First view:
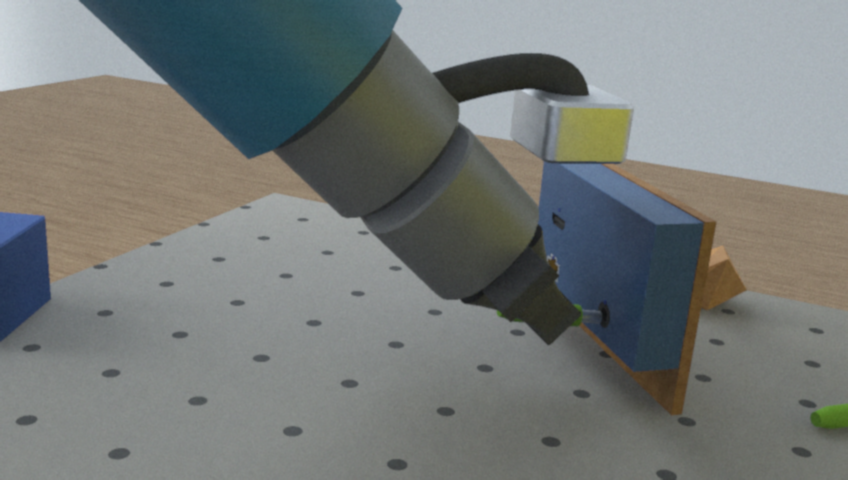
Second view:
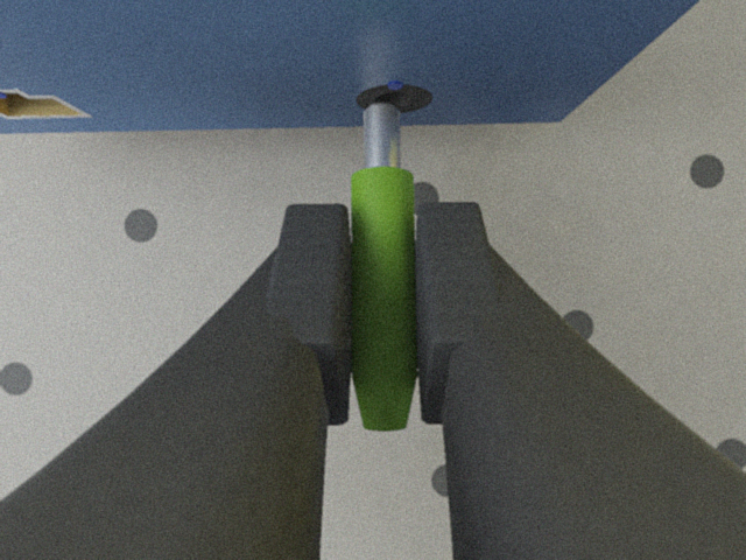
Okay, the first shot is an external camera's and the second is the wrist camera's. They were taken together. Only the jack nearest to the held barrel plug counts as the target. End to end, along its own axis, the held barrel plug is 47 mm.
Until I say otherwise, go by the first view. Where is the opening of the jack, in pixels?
[603, 314]

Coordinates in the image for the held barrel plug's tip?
[600, 317]

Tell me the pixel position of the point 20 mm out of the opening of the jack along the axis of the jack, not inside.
[560, 317]

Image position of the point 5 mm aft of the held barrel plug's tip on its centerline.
[590, 316]

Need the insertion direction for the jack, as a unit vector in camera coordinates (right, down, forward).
[0.96, -0.03, 0.28]

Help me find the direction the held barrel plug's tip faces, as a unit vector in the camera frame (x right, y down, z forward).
[0.94, 0.10, 0.32]

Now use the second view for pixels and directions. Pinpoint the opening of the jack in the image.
[394, 100]

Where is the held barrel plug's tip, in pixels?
[381, 108]

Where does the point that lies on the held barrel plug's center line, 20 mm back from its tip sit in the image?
[383, 237]

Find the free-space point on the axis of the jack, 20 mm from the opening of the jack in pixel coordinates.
[396, 235]

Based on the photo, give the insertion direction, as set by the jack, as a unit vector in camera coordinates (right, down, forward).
[-0.02, -1.00, -0.01]

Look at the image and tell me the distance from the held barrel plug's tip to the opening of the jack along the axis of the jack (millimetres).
0.4

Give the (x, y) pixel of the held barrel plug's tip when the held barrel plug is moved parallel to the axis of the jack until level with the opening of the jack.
[381, 105]

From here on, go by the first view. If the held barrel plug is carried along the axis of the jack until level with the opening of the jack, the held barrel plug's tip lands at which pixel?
[601, 317]

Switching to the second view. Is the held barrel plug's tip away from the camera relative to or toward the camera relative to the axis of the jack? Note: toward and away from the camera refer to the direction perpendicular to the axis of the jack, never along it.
Away

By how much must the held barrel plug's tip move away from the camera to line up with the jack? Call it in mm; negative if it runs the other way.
-2.1

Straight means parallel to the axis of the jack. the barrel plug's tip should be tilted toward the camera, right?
yes

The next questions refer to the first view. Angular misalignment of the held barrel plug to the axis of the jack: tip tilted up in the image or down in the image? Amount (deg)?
7° down

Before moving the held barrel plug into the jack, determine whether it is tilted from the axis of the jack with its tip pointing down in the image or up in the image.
Down
